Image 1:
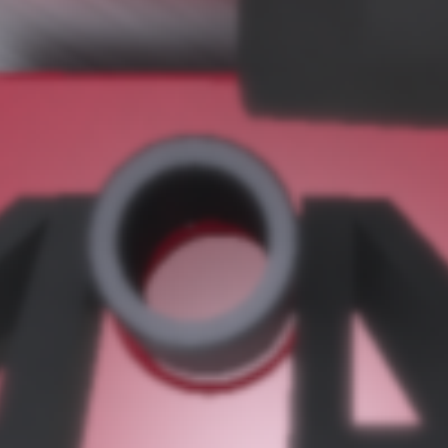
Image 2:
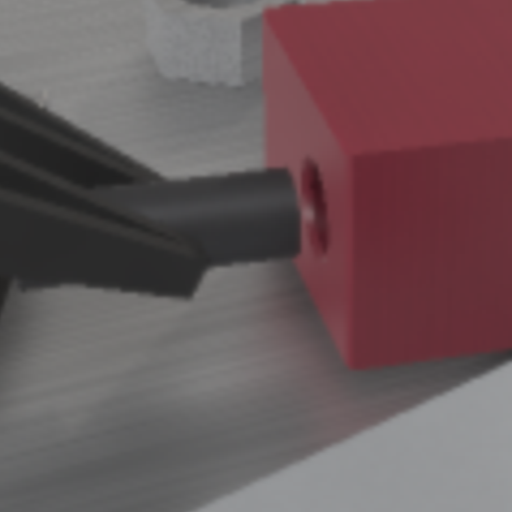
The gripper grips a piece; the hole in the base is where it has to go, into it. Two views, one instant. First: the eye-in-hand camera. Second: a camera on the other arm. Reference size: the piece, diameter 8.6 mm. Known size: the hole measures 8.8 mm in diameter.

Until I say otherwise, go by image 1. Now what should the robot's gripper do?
It's lined up and straight, so slide it straight in.
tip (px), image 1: [209, 286]
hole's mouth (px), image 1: [211, 290]
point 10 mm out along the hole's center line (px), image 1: [205, 274]
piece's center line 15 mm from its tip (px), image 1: [200, 262]
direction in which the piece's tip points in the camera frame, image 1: [-0.05, 0.28, 0.96]
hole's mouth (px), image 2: [314, 209]
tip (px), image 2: [290, 212]
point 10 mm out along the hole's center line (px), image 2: [210, 221]
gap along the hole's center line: 2.3 mm
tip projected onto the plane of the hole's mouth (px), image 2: [315, 209]
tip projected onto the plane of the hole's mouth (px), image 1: [210, 290]
